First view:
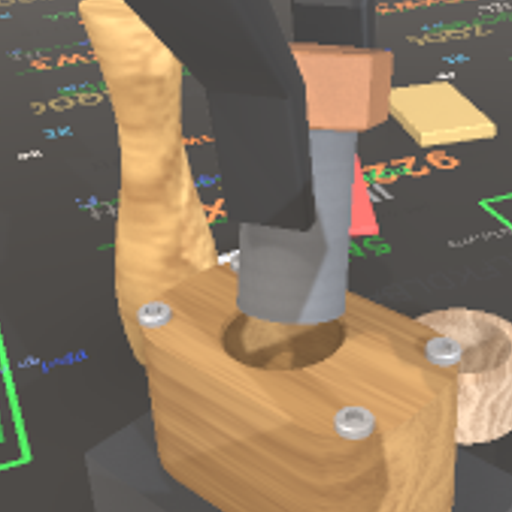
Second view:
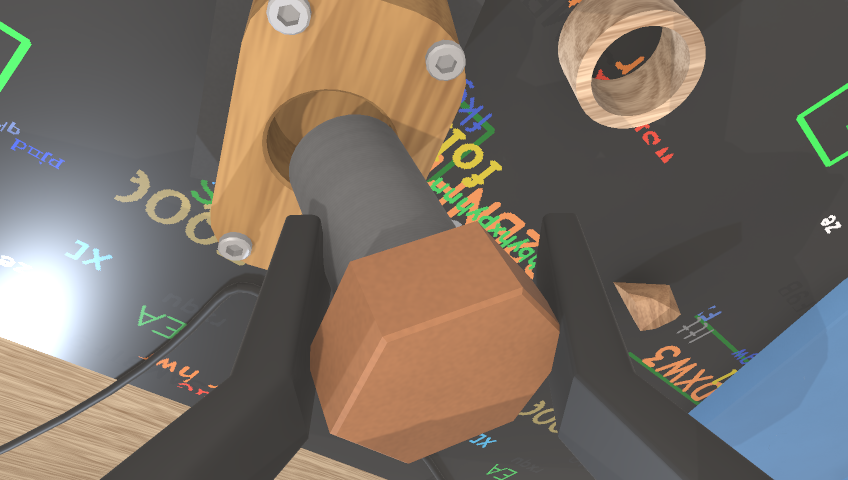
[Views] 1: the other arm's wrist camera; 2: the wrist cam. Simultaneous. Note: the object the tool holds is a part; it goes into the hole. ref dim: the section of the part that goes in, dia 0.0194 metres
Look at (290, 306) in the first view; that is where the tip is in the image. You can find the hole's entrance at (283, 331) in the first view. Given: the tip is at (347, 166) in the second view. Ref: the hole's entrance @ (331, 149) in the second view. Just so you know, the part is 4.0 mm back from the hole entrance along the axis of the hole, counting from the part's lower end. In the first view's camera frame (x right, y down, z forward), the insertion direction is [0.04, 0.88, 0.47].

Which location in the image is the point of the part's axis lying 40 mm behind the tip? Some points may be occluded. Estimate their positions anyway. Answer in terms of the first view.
(303, 83)
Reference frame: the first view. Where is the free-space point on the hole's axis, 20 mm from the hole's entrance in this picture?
(277, 235)
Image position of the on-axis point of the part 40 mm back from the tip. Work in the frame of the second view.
(439, 347)
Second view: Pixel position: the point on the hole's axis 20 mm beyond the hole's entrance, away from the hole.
(329, 229)
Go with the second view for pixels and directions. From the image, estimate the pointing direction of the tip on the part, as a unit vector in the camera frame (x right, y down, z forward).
[-0.37, -0.63, 0.68]
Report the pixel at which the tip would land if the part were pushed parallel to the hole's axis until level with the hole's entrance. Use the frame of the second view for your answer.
(347, 152)
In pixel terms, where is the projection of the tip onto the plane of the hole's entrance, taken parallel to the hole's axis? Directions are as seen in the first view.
(291, 324)
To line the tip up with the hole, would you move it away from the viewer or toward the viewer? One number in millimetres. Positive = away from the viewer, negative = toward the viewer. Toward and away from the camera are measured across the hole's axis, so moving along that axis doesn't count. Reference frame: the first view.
-2.0
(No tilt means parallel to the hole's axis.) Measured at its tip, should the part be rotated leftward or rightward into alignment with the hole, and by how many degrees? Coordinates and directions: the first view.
Rightward, 6.2°
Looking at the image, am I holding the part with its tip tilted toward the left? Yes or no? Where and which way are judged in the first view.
Yes
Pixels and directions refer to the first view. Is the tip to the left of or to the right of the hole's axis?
right
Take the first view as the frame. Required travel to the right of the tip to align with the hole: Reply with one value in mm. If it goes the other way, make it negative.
-1.7
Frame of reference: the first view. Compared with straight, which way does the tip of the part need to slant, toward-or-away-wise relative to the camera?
Away from the camera
